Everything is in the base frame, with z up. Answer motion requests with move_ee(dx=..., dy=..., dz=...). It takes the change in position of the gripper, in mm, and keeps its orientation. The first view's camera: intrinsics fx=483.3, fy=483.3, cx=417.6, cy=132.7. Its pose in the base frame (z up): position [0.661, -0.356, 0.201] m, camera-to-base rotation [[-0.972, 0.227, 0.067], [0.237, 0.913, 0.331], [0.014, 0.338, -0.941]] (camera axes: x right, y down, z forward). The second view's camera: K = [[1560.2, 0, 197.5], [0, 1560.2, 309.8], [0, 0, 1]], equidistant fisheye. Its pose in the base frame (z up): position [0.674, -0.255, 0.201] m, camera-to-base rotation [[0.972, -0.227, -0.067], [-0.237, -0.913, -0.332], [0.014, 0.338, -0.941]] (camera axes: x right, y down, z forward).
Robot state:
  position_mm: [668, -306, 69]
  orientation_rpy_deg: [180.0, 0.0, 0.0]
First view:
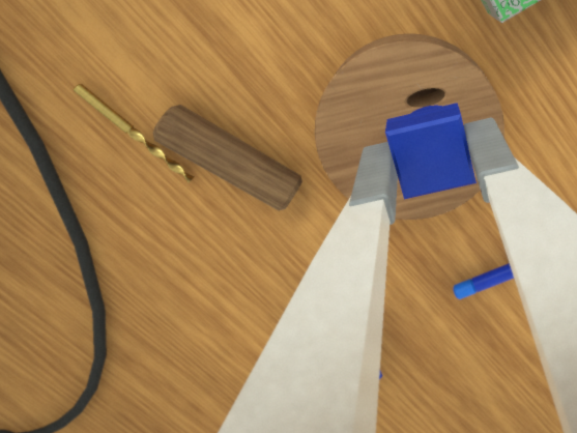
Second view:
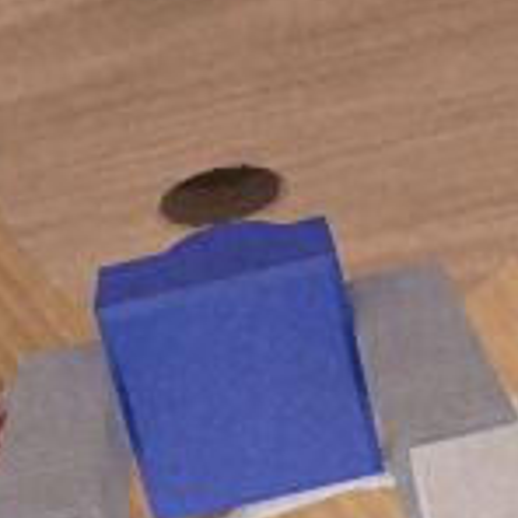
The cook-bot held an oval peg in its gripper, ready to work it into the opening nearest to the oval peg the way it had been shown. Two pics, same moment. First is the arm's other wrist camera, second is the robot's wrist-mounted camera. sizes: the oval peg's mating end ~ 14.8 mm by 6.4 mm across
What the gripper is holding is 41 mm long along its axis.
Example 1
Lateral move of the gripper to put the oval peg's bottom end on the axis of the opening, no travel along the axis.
move_ee(dx=0, dy=0, dz=0)
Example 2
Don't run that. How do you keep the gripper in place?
move_ee(dx=0, dy=0, dz=0)
